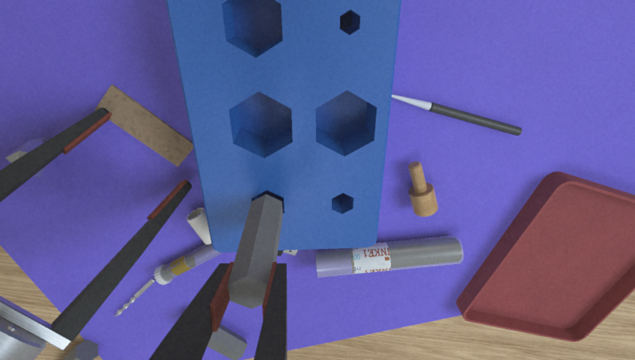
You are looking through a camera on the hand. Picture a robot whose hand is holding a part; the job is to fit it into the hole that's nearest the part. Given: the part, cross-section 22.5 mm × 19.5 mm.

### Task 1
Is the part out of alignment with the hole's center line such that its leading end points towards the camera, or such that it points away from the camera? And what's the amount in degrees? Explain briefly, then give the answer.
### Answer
If it were straight, the part would be seen about 34° from end-on
It's seen about 37° from end-on
Its tail end leans 37 - 34 = 3° away from the camera, so its leading end points towards the camera
Answer: 3° towards

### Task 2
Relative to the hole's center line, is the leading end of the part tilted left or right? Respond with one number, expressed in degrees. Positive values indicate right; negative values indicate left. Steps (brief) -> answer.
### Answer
Leading end at (267, 208)
50 mm back along its center line: (255, 264)
If it were straight, that would be at (260, 261)
The difference has a component of 4.1 px left
At about 1.93 px/mm, that's 4.1 / 1.93 = 2.1 mm
Its tail end leans asin(2.1 / 50) = 2° that way, so its leading end points right
Answer: 2

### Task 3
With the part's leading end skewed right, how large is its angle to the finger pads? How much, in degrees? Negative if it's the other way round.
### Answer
0

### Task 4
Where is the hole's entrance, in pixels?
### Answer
(268, 205)

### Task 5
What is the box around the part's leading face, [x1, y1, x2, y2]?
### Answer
[251, 195, 282, 221]

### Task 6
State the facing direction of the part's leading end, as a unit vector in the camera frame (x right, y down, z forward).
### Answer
[0.00, -0.51, 0.86]

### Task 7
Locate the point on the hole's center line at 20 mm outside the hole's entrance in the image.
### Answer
(265, 223)

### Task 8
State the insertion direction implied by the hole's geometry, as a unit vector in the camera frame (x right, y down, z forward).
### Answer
[-0.05, -0.48, 0.88]

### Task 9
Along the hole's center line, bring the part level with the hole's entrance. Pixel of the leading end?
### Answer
(267, 206)
